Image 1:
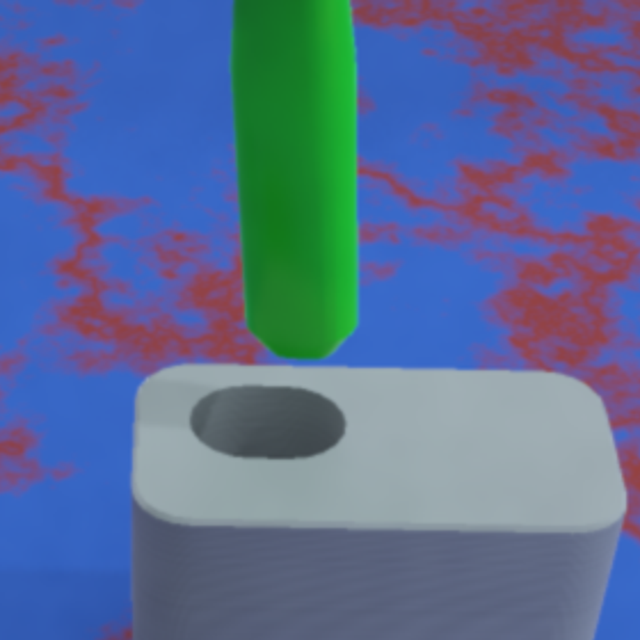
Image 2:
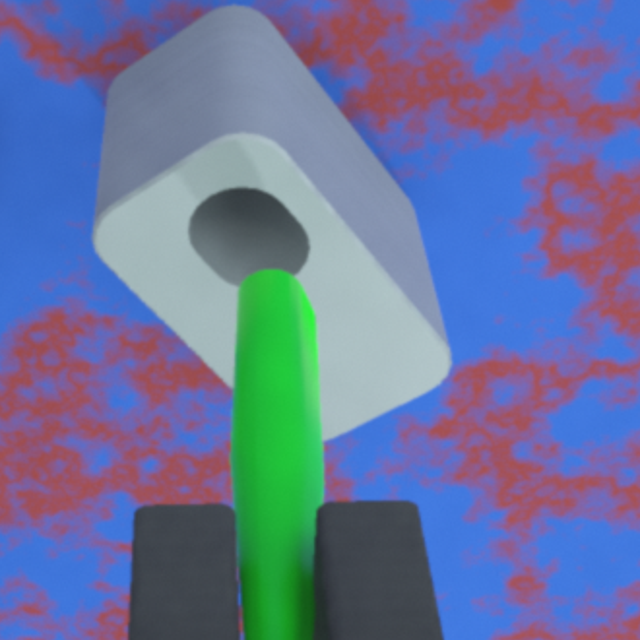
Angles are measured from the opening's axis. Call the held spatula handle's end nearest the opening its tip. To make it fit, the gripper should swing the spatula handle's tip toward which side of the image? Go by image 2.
Left

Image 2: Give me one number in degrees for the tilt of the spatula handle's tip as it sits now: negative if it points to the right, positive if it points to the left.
-3°

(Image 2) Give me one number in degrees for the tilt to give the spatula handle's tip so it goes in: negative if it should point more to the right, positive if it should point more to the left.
+3°

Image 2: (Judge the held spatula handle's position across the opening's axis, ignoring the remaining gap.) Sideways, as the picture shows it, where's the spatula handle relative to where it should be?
Too far right

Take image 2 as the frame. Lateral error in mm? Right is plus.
4 mm

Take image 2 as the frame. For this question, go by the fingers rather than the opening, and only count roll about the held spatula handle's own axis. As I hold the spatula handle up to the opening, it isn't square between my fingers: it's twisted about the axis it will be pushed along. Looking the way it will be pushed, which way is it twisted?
Counterclockwise

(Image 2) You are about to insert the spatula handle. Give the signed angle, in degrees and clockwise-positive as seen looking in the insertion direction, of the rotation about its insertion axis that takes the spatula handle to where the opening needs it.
-13°

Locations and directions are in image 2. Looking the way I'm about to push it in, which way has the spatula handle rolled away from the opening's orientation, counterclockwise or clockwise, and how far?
Clockwise, 13°.

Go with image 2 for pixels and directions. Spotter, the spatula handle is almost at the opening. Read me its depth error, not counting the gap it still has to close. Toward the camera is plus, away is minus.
-3 mm

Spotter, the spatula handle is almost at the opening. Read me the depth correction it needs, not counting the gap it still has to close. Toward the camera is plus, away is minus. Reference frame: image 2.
+3 mm

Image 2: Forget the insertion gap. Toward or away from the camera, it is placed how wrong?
Too far away from the camera

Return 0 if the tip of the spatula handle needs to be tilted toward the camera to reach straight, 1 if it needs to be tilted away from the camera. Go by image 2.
0

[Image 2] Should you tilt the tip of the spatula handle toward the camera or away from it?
toward
